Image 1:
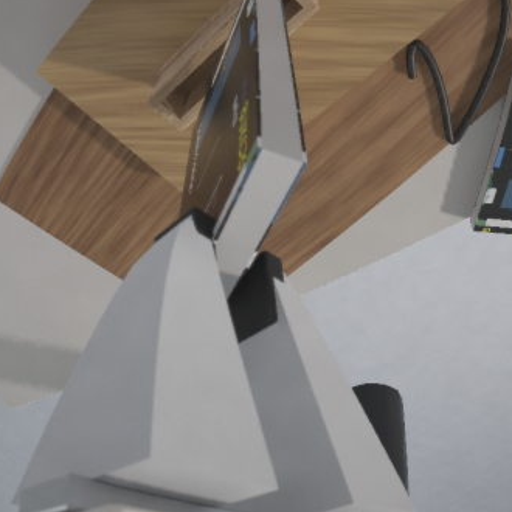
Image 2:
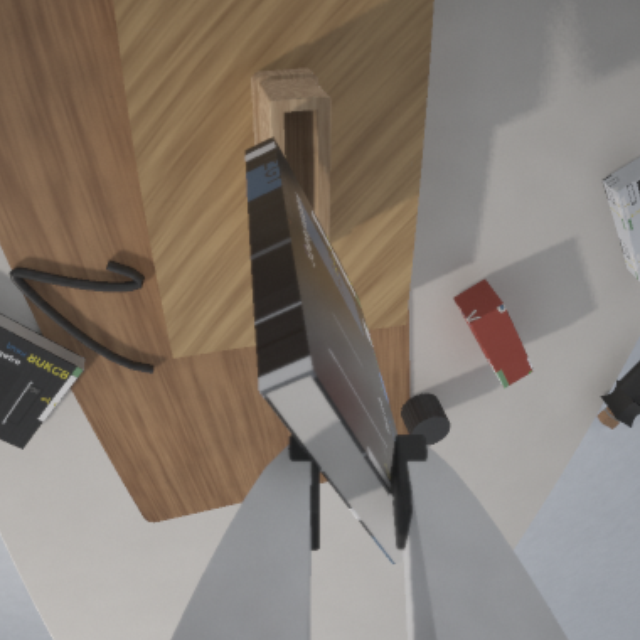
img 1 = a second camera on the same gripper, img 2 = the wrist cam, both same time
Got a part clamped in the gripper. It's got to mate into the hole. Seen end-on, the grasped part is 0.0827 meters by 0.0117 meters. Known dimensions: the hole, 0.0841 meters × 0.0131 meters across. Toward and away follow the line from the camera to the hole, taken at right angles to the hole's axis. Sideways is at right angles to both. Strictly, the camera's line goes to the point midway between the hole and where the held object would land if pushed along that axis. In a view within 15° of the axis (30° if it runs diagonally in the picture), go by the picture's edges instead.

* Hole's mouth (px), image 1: [228, 56]
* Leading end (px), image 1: [232, 60]
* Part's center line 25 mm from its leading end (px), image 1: [231, 86]
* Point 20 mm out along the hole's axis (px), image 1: [223, 73]
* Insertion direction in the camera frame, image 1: [0.17, -0.61, 0.78]
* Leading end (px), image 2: [306, 227]
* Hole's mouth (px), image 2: [302, 207]
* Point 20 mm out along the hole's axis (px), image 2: [312, 229]
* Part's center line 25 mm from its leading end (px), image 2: [313, 259]
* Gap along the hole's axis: 10.7 mm
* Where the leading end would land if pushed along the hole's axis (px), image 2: [301, 216]
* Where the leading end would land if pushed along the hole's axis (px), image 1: [235, 52]
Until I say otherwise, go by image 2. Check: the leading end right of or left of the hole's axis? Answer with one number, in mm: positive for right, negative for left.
-2.0
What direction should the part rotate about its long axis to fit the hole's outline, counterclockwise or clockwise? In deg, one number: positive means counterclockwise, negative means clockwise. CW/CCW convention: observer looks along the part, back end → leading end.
-24
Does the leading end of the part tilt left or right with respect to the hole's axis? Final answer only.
Right
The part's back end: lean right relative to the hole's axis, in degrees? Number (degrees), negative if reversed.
-5
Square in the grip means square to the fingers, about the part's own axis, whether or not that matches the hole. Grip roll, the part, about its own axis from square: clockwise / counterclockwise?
Counterclockwise
